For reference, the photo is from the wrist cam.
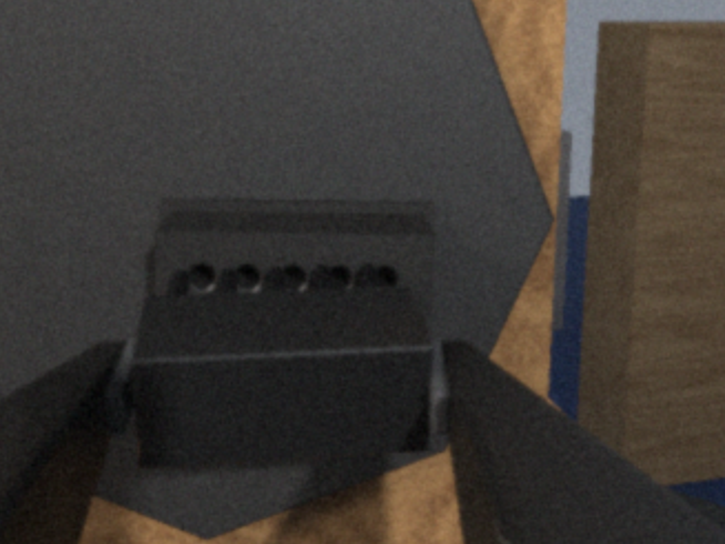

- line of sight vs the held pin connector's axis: 27°
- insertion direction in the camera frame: [0.00, -0.15, 0.99]

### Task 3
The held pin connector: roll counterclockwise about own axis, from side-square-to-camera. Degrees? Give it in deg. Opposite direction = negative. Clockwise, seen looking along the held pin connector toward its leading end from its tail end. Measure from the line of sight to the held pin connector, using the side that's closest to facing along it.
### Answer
-4

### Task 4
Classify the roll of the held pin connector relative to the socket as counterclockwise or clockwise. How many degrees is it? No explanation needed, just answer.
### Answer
counterclockwise, 1°

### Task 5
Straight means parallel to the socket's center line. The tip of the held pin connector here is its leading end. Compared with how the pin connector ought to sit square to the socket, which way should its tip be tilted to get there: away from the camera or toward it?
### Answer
Away from the camera

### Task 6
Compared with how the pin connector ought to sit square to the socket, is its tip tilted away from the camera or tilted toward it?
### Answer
Toward it
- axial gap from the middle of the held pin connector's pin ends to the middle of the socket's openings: 2.7 mm
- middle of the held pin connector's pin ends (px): (275, 295)

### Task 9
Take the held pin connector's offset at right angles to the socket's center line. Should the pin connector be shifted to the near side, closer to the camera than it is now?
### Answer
No

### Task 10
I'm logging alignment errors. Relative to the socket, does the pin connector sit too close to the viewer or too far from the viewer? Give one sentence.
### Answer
It sits too close to the viewer.
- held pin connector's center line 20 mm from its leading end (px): (280, 354)
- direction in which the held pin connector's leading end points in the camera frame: [-0.11, -0.30, 0.95]
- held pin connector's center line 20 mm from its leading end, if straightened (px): (266, 336)

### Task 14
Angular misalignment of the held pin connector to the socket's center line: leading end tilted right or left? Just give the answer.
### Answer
left
